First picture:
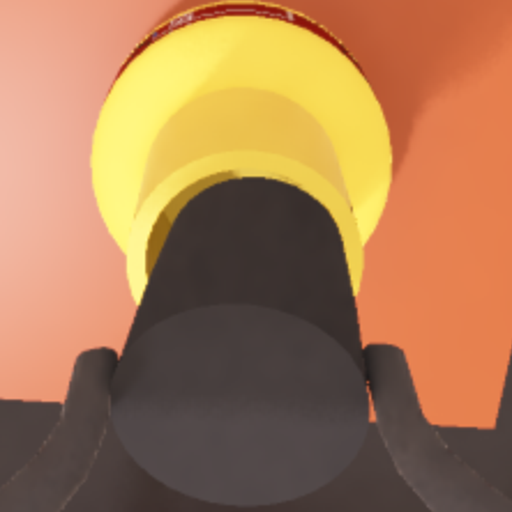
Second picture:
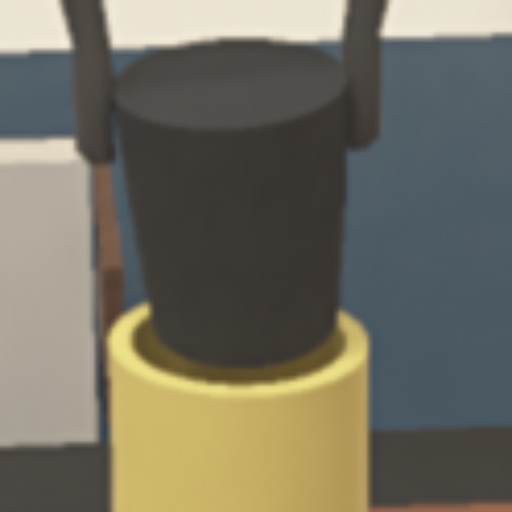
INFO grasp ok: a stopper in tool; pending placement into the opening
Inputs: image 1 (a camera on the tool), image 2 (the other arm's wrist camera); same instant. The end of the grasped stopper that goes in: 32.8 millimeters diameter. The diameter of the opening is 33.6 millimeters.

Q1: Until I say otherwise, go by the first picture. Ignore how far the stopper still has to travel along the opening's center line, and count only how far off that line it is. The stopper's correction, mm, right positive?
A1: -1.8 mm

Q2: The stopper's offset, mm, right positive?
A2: 1.8 mm

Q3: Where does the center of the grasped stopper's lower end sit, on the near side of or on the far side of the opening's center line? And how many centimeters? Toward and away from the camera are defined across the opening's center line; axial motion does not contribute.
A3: Near side, 0.25 cm

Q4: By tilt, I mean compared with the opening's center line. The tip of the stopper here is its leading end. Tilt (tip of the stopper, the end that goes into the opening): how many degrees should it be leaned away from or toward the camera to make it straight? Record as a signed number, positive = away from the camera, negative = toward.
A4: 8°

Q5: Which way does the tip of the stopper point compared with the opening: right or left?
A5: Right

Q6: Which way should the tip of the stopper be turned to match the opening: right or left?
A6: Left

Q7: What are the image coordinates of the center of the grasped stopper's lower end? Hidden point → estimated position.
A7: (255, 256)

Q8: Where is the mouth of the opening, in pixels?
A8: (245, 264)

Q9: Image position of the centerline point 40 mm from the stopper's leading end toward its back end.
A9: (239, 410)

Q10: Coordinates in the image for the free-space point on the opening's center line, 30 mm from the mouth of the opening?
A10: (248, 347)

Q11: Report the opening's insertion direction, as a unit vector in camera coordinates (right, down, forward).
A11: [-0.02, -0.45, 0.89]

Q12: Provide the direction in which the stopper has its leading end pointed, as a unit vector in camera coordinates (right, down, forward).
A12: [0.06, -0.57, 0.82]

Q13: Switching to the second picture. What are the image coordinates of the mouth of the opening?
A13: (237, 338)

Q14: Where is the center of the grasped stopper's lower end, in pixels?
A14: (244, 315)

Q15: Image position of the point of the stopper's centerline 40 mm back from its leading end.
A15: (228, 82)

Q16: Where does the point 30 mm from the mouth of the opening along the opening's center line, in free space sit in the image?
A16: (234, 152)

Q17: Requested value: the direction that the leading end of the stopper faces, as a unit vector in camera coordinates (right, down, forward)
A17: [0.09, 0.95, 0.31]

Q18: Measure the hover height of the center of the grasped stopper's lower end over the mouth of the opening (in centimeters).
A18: 0.25 cm

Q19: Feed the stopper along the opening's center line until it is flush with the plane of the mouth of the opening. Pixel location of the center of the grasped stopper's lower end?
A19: (244, 331)

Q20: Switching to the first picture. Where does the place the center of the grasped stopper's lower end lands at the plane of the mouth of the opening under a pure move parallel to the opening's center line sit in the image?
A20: (255, 250)

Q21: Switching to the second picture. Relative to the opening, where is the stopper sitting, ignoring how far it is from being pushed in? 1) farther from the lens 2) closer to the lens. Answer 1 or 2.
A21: 1

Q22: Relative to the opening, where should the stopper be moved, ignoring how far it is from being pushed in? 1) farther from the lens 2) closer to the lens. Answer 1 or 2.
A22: 2
